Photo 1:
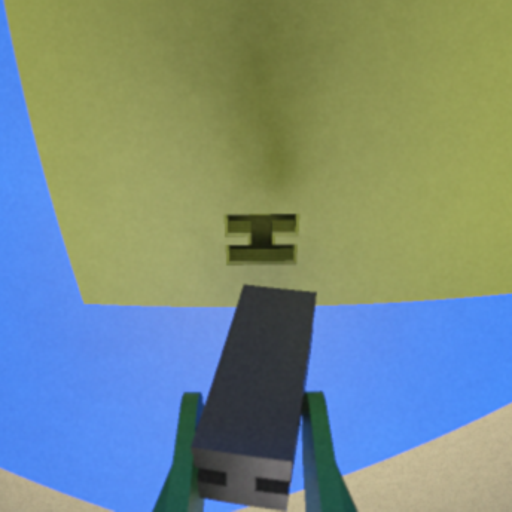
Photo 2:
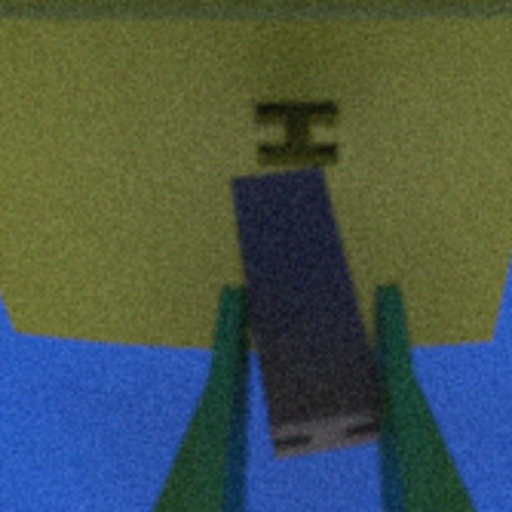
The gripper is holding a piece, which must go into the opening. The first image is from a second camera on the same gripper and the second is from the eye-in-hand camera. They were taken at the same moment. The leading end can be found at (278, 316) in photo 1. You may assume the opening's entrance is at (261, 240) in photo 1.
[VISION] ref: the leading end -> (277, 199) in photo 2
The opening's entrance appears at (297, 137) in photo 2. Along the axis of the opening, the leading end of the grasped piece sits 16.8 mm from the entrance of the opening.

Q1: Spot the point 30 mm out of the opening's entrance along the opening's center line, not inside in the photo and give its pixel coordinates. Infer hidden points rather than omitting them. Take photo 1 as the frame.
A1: (265, 377)

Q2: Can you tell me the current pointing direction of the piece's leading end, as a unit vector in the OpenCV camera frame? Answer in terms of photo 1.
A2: [0.16, -0.38, 0.91]

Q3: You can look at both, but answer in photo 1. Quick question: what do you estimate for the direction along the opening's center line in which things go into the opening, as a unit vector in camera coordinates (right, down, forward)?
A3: [-0.02, -0.57, 0.82]

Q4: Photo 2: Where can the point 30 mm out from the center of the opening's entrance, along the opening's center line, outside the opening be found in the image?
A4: (295, 278)

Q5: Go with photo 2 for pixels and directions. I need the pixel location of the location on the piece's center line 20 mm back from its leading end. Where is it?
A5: (304, 328)

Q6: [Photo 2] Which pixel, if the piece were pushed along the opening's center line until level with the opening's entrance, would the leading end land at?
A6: (280, 129)

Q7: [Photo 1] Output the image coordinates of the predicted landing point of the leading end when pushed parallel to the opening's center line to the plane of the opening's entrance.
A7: (275, 246)

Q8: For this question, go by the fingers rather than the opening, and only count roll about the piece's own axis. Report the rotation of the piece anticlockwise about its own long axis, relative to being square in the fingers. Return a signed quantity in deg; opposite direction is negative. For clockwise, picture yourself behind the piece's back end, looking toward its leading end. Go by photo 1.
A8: -1

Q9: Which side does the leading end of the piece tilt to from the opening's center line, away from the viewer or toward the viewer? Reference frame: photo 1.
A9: away

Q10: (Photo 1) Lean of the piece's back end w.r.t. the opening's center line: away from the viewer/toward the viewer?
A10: toward

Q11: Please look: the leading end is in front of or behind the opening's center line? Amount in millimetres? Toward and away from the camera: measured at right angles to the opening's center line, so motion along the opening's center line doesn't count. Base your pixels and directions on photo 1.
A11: 2 mm behind

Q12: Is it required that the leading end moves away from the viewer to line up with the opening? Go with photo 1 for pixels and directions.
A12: no

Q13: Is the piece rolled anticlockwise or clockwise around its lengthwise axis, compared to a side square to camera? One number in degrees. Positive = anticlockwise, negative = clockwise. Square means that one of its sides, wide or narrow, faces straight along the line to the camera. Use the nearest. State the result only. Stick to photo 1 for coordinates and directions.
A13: 7

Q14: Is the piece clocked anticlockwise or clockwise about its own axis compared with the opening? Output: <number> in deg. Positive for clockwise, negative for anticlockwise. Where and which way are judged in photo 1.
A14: 0
